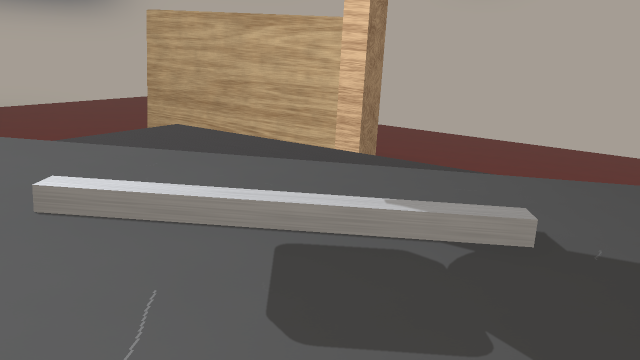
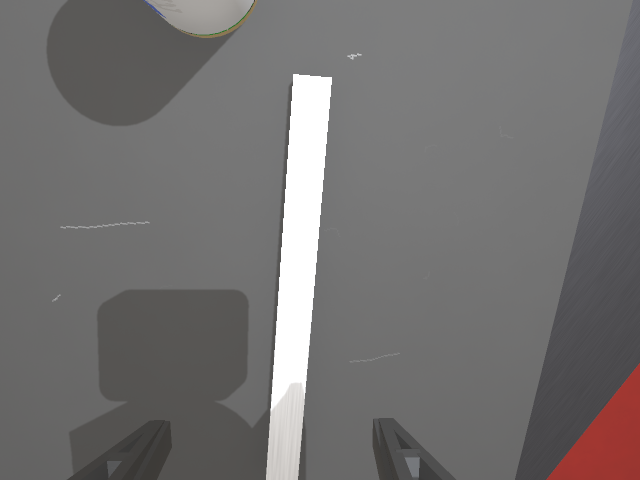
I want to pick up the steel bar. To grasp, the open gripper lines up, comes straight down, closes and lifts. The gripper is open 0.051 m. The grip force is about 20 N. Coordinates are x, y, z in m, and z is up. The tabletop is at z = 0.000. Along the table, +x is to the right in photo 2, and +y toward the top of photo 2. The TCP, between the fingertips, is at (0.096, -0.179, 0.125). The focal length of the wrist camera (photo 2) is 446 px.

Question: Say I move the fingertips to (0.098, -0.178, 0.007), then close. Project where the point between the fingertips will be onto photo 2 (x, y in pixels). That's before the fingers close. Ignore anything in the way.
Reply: (295, 288)

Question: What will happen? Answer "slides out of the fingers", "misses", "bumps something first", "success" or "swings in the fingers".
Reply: success

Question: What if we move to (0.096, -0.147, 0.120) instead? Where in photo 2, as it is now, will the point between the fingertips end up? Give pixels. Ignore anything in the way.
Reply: (271, 307)

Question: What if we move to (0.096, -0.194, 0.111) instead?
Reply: (277, 450)

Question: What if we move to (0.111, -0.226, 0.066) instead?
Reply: (322, 445)

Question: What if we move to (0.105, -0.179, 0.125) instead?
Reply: (307, 432)
